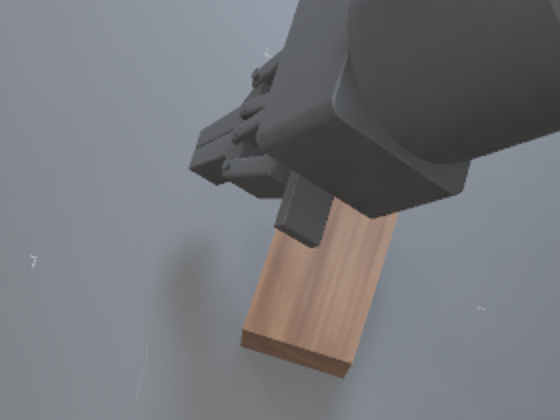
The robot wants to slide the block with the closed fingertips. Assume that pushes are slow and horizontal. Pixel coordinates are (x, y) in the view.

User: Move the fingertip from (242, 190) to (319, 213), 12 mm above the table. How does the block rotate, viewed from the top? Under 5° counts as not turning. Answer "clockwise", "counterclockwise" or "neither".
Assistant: clockwise
